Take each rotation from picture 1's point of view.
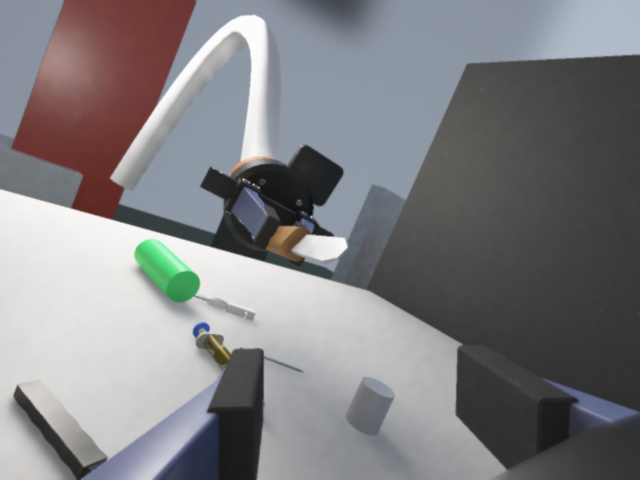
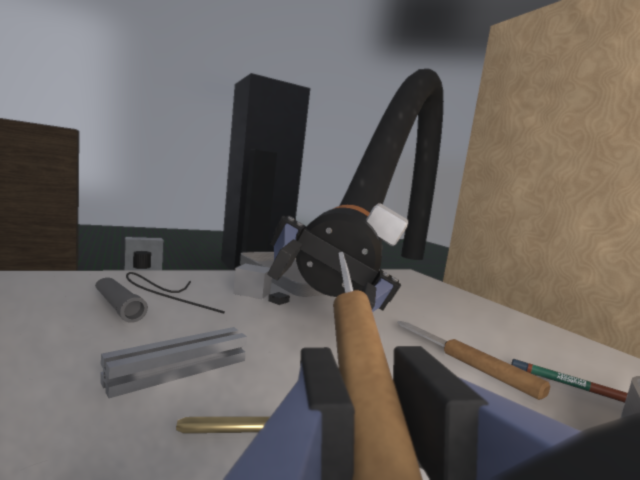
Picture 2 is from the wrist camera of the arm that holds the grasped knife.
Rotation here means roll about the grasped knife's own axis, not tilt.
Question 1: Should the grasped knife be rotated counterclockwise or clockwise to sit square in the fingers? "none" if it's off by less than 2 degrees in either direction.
counterclockwise
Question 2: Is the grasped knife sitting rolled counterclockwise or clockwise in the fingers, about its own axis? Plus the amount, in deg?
19.5 degrees clockwise
